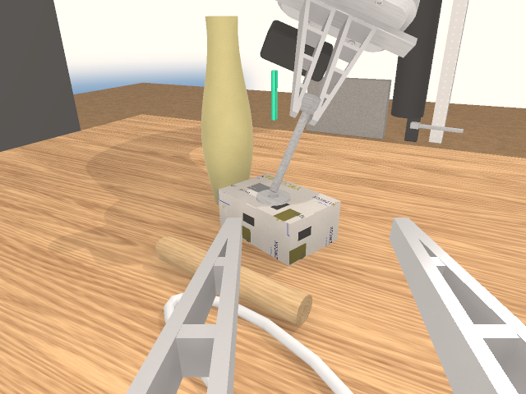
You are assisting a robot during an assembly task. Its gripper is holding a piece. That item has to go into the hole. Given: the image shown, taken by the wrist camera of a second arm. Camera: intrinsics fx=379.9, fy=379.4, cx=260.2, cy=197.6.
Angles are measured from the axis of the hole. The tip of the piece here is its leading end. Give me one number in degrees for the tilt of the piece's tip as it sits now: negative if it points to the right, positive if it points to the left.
+22°
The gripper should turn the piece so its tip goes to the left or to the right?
So the tip goes to the right.
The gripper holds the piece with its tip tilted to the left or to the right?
The tip is tilted to the left.
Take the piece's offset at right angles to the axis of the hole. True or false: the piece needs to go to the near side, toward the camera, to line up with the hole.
True
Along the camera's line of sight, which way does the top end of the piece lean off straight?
Away from the camera
